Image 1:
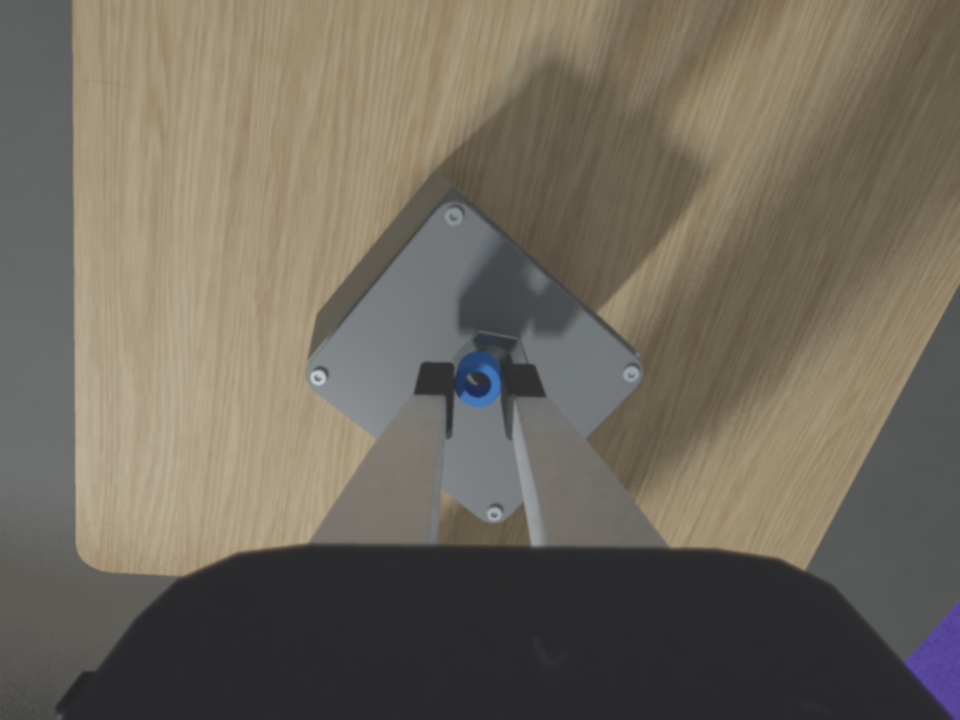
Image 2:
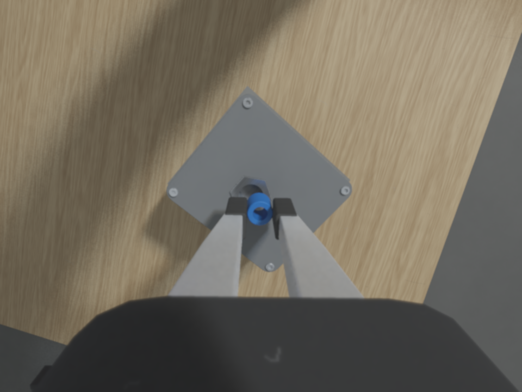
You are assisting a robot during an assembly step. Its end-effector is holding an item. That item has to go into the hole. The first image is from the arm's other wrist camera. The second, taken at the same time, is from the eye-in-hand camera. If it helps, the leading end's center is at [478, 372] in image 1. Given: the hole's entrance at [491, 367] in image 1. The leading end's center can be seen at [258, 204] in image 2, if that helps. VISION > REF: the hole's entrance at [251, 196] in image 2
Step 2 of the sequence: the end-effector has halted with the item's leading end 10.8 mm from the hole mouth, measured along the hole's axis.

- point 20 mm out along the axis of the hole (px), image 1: [494, 386]
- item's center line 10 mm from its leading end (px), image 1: [478, 380]
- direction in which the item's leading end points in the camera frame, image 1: [0.02, -0.23, 0.97]
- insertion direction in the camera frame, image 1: [-0.02, -0.27, 0.96]
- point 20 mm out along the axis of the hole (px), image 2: [250, 207]
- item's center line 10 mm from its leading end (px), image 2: [259, 210]
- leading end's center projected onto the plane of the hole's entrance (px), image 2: [258, 198]
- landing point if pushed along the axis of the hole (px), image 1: [478, 363]
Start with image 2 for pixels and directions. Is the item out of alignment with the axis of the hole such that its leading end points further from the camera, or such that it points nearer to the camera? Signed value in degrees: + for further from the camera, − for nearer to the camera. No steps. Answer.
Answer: -2.5
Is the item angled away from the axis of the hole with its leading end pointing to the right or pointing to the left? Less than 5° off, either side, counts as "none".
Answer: none
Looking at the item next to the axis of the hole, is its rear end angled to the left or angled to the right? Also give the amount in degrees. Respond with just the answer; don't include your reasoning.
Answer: right, 2.3°
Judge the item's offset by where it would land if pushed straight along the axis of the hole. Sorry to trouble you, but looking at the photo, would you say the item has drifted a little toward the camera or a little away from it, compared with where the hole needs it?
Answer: away
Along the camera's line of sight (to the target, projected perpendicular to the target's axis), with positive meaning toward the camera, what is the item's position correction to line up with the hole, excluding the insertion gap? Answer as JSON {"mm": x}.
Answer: {"mm": 1.6}
